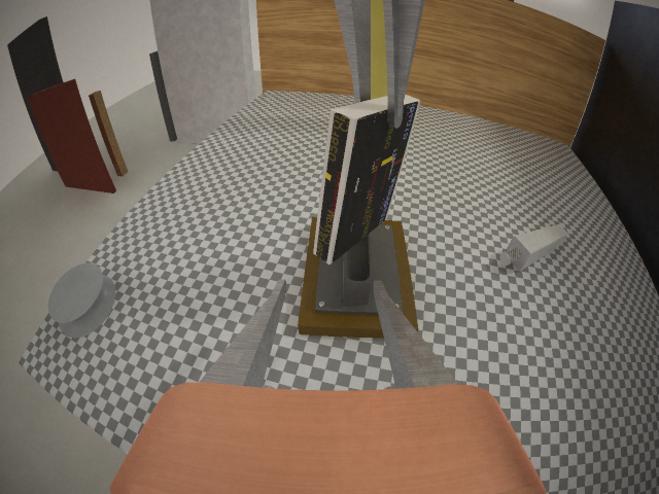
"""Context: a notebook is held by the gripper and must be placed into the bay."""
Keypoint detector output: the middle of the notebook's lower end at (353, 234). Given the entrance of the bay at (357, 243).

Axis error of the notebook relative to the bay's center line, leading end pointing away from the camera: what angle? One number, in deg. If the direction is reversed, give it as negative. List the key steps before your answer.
If it were straight, the notebook would be seen about 46° from end-on
It's seen about 49° from end-on
Its back end leans 49 - 46 = 3° farther from the camera, so its leading end points closer to the camera
Answer: -3

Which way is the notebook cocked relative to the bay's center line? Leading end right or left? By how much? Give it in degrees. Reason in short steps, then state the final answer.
Leading end at (353, 234)
50 mm back along its center line: (364, 184)
If it were straight, that would be at (357, 184)
The difference has a component of 6.9 px right
At about 1.37 px/mm, that's 6.9 / 1.37 = 5.0 mm
Its back end leans asin(5.0 / 50) = 6° that way, so its leading end points left
Answer: left, 6 degrees

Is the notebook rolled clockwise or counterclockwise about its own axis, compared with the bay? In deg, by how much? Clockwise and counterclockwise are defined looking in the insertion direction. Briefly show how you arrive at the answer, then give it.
Across its leading end, its midline runs from (345, 229) to (360, 239)
Matched to the bay, that would run from (343, 233) to (362, 235)
So it's rolled about 38° clockwise
Answer: clockwise, 38 degrees

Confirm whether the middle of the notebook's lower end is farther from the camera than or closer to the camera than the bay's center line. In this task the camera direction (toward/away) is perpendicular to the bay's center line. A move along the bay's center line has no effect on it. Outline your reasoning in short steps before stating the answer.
Leading end at (353, 234), bay at (357, 243)
Gap along the axis ≈ 13.7 mm
Pushed straight in, it lands at (352, 245)
Its miss has a component of 3.2 px closer to the camera
Scale that way ≈ 0.82 px/mm
Offset = 3.2 / 0.82 = 3.9 mm
Answer: closer

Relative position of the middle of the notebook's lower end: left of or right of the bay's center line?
left
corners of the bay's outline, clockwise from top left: (347, 212), (366, 212), (370, 281), (346, 280)
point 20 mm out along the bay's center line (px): (359, 226)
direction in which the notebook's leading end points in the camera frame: [-0.12, 0.70, 0.70]
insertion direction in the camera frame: [-0.01, 0.69, 0.72]
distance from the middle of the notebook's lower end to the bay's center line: 5.9 mm
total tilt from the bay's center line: 6 degrees
